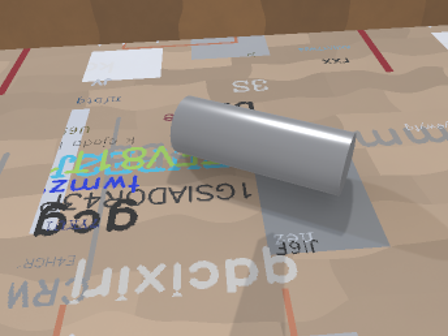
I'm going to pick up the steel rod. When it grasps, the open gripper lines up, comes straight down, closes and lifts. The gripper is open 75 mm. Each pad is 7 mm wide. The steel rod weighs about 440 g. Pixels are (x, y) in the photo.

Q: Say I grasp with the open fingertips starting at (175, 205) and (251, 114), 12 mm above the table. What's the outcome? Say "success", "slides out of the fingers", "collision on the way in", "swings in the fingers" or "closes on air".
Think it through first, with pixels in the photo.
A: Way in: clear.
The fingers overlap it by 18 mm from their tips.
Width at the pads: 30 mm
Once gripped, the pads press on it about 10° from head-on.
Weight: about 440 g
Center of mass: (261, 143), 17 mm horizontally from the middle of where it's gripped
The pads can hold that.
Answer: success
